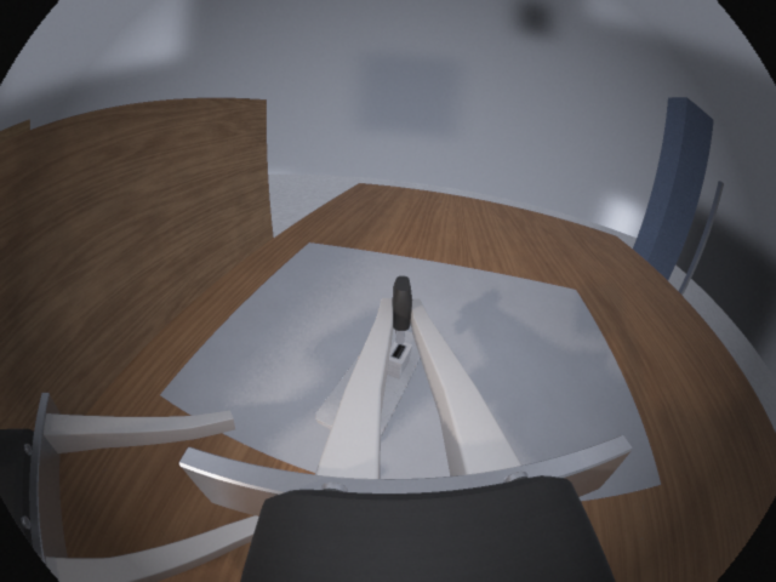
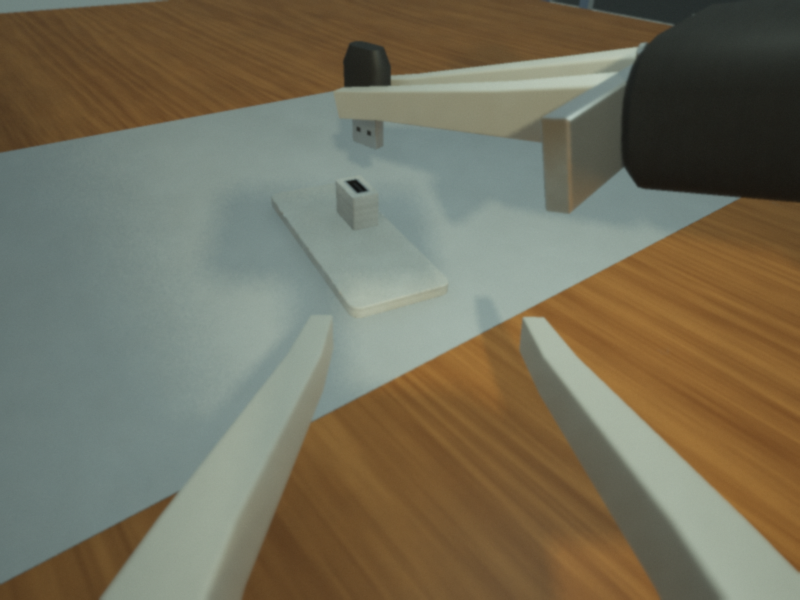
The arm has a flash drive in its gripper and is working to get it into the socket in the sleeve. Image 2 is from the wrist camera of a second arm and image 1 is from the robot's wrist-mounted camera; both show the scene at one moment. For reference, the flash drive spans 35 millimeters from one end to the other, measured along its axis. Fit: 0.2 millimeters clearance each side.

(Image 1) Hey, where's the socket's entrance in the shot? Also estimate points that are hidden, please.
(398, 351)
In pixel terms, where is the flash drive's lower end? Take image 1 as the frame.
(399, 336)
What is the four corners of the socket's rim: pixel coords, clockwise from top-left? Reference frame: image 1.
(398, 343), (405, 346), (398, 359), (391, 356)
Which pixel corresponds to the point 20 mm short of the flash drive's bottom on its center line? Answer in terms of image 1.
(401, 308)
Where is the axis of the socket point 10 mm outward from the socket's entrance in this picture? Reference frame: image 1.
(400, 339)
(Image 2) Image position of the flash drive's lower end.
(368, 143)
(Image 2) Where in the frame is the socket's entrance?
(356, 186)
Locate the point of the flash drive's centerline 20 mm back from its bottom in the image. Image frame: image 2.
(367, 91)
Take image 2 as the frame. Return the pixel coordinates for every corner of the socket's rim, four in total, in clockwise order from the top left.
(345, 181), (356, 179), (368, 191), (357, 193)
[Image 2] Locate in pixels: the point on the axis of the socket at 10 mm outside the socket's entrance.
(356, 163)
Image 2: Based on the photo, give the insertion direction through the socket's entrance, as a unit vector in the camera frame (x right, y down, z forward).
[-0.03, 0.81, 0.59]
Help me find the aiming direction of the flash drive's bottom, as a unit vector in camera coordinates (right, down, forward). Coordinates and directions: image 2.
[-0.02, 0.78, 0.63]
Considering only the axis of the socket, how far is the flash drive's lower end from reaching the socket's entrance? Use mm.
20.6 mm
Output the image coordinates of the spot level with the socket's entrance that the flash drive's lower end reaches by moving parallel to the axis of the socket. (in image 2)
(368, 193)
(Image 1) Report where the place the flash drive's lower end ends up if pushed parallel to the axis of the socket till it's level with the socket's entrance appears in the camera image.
(396, 360)
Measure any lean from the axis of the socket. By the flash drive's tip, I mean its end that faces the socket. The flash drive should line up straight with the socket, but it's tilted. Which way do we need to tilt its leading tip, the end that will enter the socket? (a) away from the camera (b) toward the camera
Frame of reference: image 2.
b
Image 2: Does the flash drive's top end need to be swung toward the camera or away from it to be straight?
The top end needs to be swung away from the camera.
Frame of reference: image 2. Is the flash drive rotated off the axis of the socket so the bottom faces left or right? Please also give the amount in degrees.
1° right
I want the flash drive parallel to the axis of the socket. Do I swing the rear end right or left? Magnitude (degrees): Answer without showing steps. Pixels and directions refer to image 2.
1° right
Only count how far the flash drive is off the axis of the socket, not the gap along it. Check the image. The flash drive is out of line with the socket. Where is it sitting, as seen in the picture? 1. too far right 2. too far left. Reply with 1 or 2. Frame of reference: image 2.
1
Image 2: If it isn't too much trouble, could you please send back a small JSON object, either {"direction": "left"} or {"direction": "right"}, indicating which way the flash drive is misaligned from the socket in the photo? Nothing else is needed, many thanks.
{"direction": "right"}
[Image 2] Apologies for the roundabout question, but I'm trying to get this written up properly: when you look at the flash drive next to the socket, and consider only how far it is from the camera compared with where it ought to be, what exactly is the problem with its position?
It's too close to the camera
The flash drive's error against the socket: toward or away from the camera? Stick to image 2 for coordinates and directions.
Toward
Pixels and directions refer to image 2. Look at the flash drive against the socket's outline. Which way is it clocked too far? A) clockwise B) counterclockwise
B
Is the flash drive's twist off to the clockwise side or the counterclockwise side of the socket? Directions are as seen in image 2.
counterclockwise
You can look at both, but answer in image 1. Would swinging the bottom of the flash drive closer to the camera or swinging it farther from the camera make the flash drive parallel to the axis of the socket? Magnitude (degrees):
2° closer
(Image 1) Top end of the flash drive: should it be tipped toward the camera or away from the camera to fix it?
away
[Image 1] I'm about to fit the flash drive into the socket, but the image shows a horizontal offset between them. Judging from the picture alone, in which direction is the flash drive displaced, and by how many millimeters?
Left, 0.8 mm.
